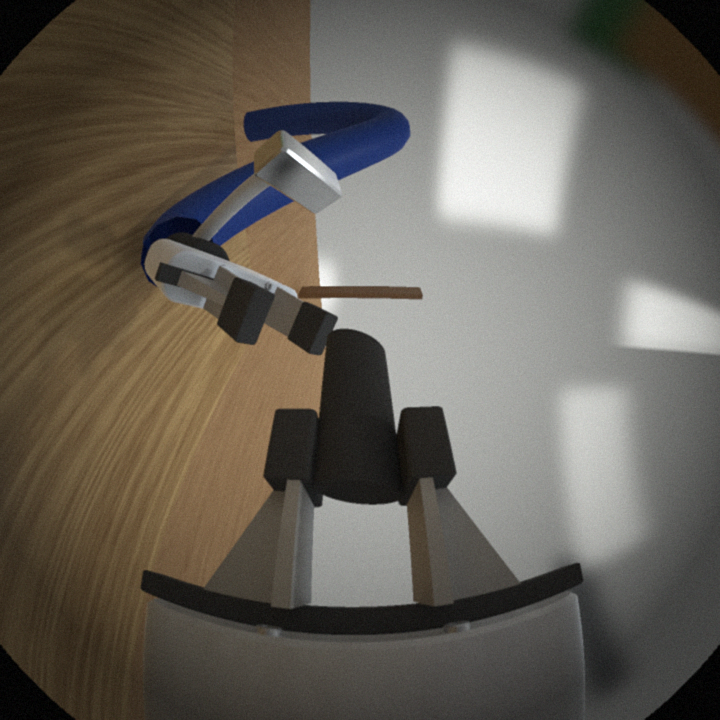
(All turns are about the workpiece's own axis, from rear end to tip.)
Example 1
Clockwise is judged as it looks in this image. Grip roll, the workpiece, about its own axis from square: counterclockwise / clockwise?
Clockwise

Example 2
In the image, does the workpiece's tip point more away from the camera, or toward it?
Away
